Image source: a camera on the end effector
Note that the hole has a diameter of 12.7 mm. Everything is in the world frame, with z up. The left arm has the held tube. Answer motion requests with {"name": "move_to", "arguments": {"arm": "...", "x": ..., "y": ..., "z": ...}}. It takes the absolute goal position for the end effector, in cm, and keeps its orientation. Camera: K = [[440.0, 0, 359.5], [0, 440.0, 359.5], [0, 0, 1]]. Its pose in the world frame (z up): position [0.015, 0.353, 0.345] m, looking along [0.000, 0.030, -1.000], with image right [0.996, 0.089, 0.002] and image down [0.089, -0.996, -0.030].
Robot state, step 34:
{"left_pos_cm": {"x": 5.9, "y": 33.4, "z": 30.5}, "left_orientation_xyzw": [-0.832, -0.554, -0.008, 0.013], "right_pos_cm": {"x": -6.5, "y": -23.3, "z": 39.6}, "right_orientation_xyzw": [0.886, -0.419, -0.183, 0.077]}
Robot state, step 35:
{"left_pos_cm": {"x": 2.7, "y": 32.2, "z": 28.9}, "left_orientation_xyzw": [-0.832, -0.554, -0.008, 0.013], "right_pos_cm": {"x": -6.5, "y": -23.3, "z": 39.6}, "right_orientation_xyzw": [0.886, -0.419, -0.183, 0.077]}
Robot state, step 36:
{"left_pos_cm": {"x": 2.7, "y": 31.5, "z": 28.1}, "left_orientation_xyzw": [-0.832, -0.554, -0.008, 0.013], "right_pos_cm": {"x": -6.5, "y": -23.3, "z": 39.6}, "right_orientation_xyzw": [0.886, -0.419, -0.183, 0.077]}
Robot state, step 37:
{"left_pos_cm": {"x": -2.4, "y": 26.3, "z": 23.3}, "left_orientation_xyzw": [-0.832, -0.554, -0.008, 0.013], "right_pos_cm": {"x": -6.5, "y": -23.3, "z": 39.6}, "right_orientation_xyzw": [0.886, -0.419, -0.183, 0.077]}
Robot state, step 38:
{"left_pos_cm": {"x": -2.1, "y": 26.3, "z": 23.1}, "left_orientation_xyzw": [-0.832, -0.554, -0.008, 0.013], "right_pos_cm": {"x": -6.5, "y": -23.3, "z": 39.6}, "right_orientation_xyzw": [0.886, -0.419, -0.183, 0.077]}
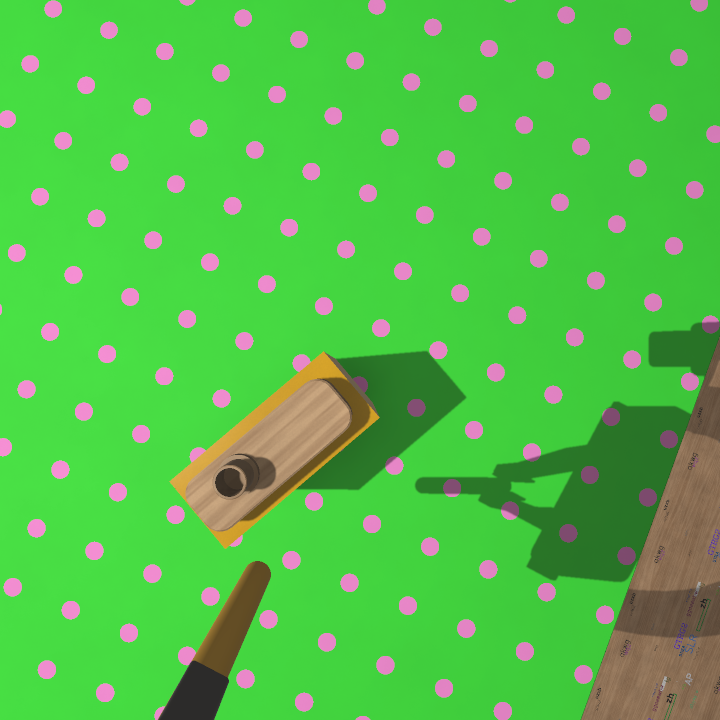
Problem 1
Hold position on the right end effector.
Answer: {"name": "move_to", "arguments": {"arm": "right", "x": -6.5, "y": -23.3, "z": 39.6}}

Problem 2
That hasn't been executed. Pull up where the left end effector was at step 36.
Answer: {"x": 2.7, "y": 31.5, "z": 28.1}
